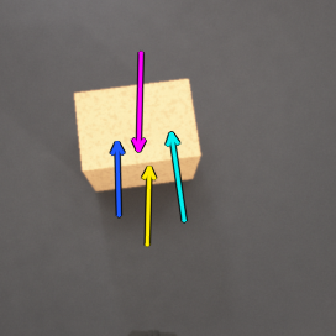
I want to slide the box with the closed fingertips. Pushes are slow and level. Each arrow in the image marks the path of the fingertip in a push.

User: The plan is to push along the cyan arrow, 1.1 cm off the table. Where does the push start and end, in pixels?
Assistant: From (184, 220) to (171, 133)

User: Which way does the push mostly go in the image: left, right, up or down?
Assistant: up

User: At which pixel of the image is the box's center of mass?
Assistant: (138, 139)

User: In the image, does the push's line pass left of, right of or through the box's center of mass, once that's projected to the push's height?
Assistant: Right of it

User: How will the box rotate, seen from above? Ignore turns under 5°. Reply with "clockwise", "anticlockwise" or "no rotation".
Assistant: anticlockwise
